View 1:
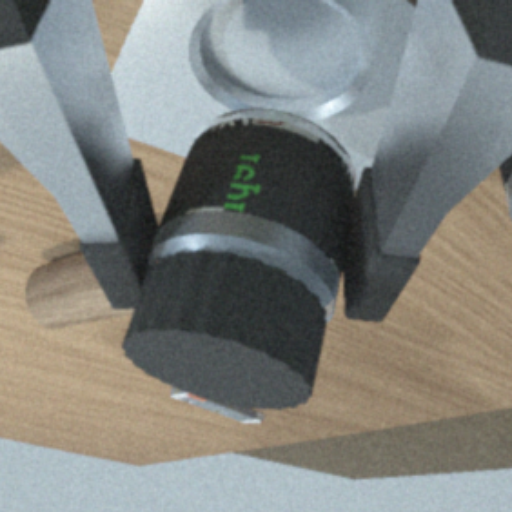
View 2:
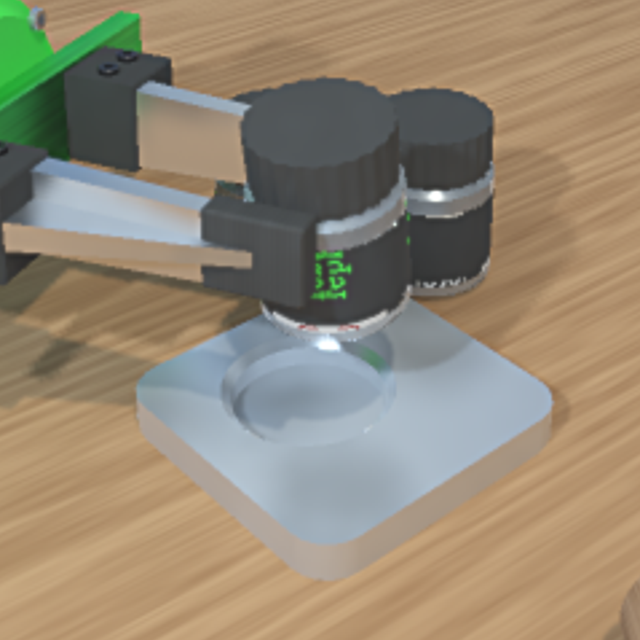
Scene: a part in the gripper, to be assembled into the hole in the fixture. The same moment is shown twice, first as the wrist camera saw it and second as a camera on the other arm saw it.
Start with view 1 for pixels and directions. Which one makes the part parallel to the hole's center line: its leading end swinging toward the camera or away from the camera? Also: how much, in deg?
toward, 1°
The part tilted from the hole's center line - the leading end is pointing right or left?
right
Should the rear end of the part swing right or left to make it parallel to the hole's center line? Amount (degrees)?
right, 8°
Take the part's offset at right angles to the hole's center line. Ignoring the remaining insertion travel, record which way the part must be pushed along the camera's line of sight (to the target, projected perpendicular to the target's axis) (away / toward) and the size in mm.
Toward, 6.3 mm
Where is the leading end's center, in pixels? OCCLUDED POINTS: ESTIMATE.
[274, 163]
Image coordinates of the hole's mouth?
[280, 61]
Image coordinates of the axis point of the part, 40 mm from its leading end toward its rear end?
[219, 360]
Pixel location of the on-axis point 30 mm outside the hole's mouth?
[273, 164]
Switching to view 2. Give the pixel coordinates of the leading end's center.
[336, 296]
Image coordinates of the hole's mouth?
[308, 387]
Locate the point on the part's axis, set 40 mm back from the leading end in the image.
[319, 130]
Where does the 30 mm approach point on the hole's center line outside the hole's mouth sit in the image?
[305, 265]
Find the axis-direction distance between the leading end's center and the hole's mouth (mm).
24.0 mm
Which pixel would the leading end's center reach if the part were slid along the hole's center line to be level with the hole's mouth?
[337, 393]
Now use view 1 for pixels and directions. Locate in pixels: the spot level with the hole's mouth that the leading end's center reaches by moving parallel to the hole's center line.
[279, 83]
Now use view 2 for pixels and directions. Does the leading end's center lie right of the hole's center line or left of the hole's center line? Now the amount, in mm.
right, 5.9 mm
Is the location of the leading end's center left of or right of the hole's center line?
right
